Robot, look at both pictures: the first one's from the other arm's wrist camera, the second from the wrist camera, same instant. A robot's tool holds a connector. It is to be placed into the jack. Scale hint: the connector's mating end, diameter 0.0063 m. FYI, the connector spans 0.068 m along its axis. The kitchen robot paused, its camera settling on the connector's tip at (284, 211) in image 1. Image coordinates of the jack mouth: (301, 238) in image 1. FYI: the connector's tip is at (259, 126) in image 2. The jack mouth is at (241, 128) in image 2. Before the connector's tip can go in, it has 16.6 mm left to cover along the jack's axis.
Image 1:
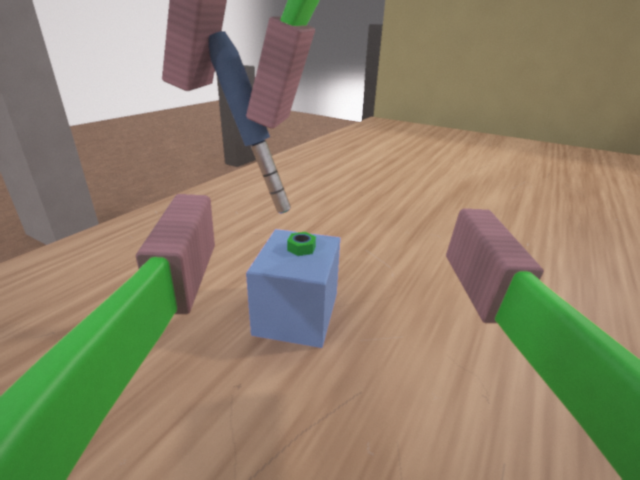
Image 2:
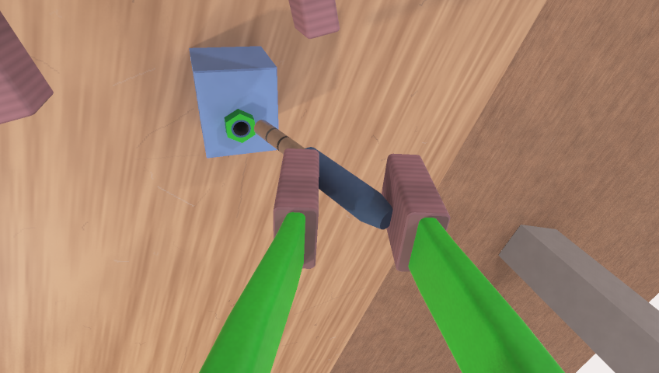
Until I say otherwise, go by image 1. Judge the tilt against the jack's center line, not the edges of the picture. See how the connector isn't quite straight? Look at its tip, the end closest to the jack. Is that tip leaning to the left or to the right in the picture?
Right
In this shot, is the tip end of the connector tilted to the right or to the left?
It's tilted to the right.
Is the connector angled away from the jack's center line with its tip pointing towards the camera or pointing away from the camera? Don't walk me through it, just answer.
Towards
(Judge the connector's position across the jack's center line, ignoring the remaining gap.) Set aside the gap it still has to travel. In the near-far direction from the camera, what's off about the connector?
It's too near the camera.
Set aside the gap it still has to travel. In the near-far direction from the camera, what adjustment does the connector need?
Move it farther from the camera.
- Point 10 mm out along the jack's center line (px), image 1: (301, 218)
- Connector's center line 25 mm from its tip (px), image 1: (262, 153)
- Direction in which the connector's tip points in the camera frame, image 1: [0.32, 0.88, 0.37]
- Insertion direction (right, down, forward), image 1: [-0.03, 0.87, 0.49]
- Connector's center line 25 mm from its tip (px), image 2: (298, 154)
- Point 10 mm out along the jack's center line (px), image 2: (244, 139)
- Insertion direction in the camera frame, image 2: [-0.35, -0.55, 0.76]
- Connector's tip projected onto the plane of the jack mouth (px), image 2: (252, 109)
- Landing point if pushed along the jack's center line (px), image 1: (285, 245)
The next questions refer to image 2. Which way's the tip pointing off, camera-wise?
Toward the camera.
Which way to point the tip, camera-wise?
Away from the camera.
